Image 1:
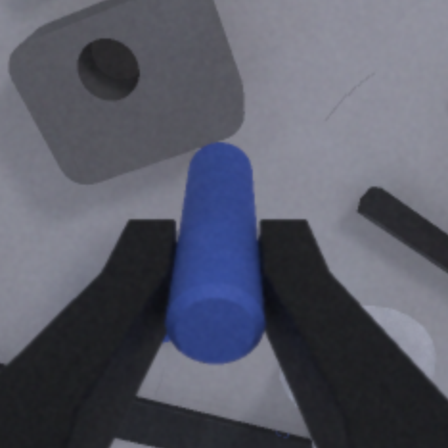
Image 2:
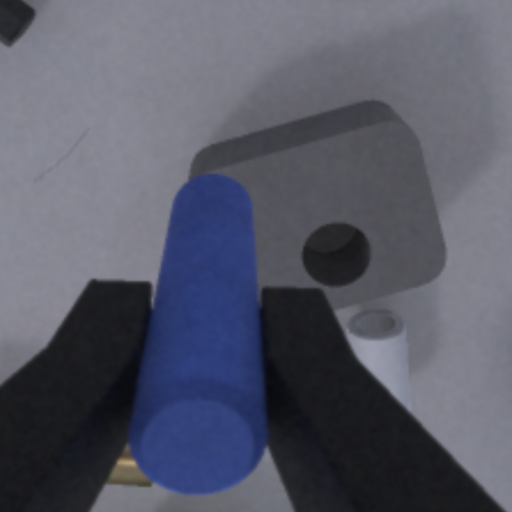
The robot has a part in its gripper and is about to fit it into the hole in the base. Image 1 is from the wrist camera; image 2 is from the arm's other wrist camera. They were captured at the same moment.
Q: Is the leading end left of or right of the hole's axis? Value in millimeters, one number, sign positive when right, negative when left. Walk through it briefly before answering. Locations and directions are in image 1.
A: Leading end at [220, 170], hole at [108, 70]
Gap along the axis ≈ 21.2 mm
Pushed straight in, it lands at [221, 137]
Its miss has a component of 126.5 px right
Scale that way ≈ 3.87 px/mm
Offset = 126.5 / 3.87 = 32.7 mm
Answer: 32.7
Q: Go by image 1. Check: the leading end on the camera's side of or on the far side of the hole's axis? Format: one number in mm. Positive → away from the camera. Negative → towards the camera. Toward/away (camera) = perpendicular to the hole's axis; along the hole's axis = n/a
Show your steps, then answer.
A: Image 1: leading end at [220, 170], hole at [108, 70]
Image 2: leading end at [212, 208], hole at [336, 255]
Let g be the gap along the axis, d the offset away from image 1's camera, and s the offset to the right in image 1
s ≈ 32.6 mm
In image 1 it looks 5.5 mm out along the axis: 0.32 g + 0.9 d - 0.28 s = 5.5
In image 2 it looks -15.5 mm out along the axis: 0.44 g - 0.7 d - 0.57 s = -15.5
Solving: g = 21.0 mm, d = 8.8 mm
Answer: 8.8
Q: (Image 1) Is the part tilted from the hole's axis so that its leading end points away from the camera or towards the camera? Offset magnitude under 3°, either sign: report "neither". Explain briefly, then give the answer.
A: Leading end at [220, 170]
50 mm back along its center line: [216, 280]
If it were straight, that would be at [216, 290]
The difference has a component of 10.0 px towards the camera
At about 4.83 px/mm, that's 10.0 / 4.83 = 2.1 mm
Its rear end leans asin(2.1 / 50) = 2° that way, so its leading end points away from the camera
Answer: neither
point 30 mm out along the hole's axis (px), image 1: [85, 110]
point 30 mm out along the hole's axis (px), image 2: [359, 322]
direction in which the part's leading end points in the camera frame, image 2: [-0.05, -0.25, 0.97]
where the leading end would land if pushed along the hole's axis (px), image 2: [214, 173]
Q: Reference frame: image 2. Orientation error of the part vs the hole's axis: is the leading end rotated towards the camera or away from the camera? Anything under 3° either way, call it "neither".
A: neither
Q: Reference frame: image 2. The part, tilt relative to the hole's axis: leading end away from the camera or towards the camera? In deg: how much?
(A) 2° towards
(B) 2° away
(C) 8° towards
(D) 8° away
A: A
